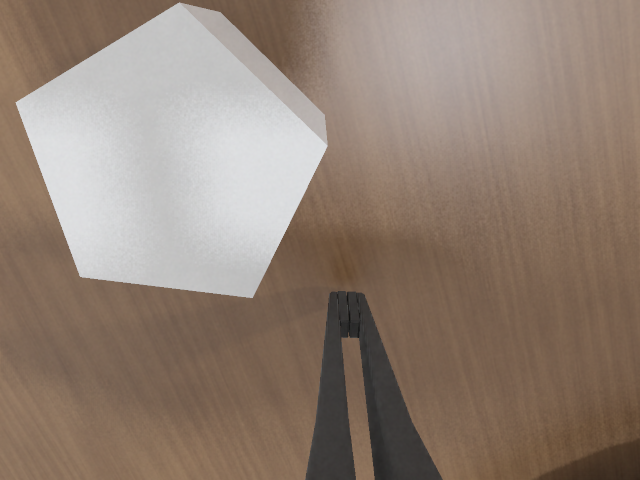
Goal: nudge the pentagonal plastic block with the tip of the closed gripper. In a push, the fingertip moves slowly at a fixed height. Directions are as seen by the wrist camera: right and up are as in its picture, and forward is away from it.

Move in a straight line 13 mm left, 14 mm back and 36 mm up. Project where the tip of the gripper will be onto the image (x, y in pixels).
[292, 153]

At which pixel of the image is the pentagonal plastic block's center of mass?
[195, 151]

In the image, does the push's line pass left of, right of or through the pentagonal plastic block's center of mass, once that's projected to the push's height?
Right of it

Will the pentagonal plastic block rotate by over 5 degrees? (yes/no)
yes
